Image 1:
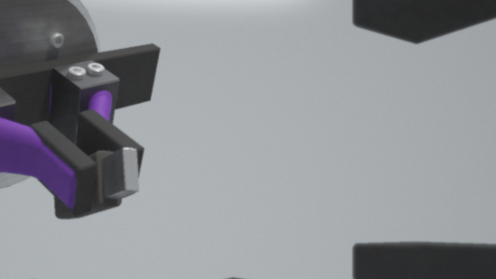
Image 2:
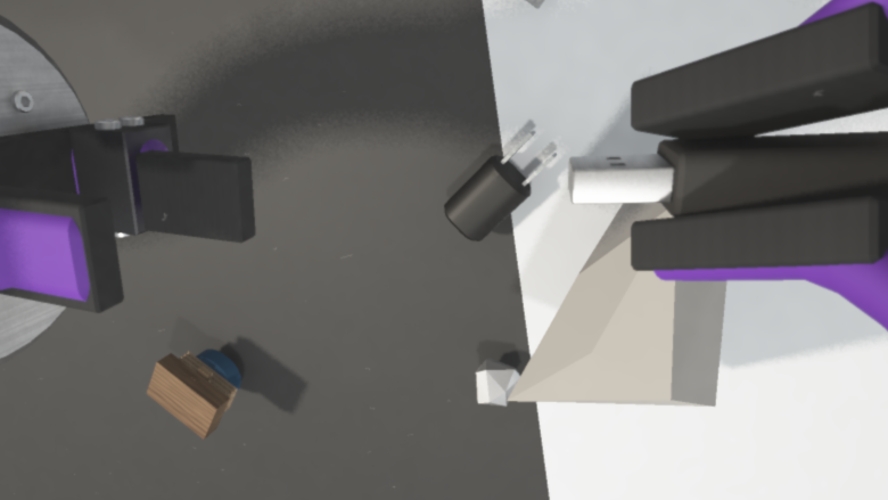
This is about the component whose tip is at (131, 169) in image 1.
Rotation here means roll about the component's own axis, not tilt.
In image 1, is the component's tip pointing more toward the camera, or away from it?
Toward
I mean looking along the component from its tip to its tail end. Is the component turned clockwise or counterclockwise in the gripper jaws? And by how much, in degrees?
Clockwise, 19.7 degrees
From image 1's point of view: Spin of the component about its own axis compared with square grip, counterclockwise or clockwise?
Clockwise
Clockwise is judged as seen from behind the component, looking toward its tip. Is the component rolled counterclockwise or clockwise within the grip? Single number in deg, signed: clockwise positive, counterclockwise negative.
-19.7
